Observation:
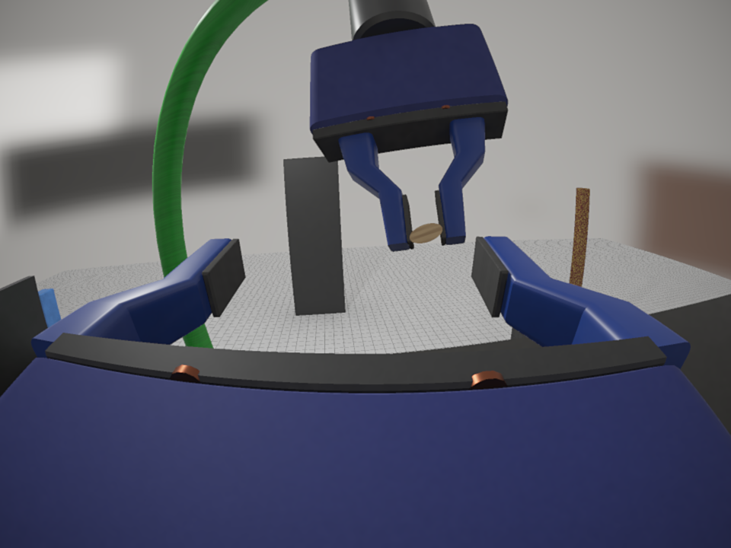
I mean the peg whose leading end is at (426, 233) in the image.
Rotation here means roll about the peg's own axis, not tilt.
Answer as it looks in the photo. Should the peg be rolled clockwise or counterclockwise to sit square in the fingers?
clockwise
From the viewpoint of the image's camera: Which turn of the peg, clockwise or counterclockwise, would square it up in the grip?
clockwise
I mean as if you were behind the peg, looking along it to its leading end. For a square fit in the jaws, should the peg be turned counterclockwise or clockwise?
counterclockwise
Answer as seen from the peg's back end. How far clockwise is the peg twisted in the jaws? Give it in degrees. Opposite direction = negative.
13
